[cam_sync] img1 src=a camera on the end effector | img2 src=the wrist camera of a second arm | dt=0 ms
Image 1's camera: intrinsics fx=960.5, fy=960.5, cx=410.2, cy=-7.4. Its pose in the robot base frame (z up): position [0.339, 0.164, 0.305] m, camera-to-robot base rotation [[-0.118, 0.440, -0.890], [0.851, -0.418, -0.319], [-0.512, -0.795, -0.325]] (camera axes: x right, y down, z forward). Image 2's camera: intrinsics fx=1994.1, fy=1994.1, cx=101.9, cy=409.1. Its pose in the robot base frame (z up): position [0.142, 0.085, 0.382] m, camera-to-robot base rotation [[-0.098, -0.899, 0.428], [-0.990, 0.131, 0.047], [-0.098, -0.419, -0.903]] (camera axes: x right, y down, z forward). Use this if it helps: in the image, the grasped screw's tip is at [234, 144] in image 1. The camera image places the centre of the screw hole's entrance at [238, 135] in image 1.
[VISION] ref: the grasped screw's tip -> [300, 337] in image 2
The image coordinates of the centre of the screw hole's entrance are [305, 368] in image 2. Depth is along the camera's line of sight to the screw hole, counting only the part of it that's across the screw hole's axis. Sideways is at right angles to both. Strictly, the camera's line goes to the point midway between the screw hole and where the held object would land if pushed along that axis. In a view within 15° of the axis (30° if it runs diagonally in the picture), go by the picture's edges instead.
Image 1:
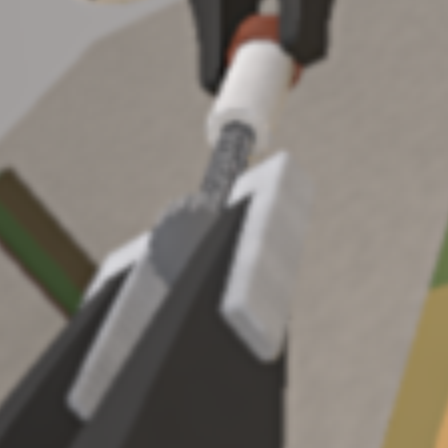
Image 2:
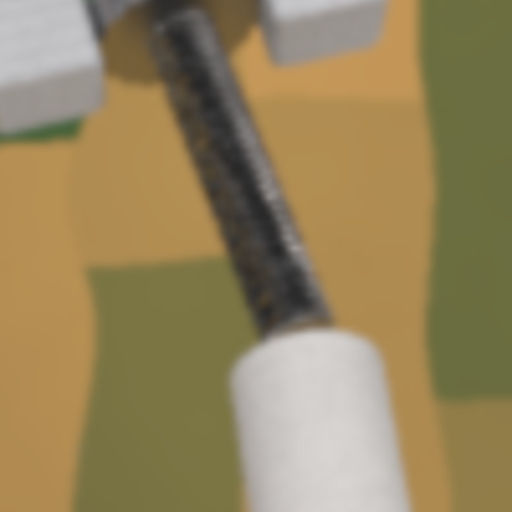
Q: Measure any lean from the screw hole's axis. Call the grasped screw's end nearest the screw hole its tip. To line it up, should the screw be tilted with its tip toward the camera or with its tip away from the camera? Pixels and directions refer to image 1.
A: Tilt it 13.7° with its tip toward the camera.

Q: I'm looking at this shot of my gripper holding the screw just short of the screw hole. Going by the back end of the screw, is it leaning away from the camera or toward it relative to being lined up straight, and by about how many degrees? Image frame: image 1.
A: Toward the camera, 13.7°
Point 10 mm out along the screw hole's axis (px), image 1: [223, 173]
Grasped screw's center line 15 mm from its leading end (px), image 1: [220, 188]
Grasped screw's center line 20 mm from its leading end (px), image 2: [214, 120]
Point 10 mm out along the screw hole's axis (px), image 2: [287, 257]
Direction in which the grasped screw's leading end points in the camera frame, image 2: [0.30, 0.87, -0.38]
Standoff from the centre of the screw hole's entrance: 2.7 mm
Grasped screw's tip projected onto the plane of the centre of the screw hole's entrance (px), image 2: [305, 367]
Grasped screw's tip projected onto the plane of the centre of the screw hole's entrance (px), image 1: [237, 134]
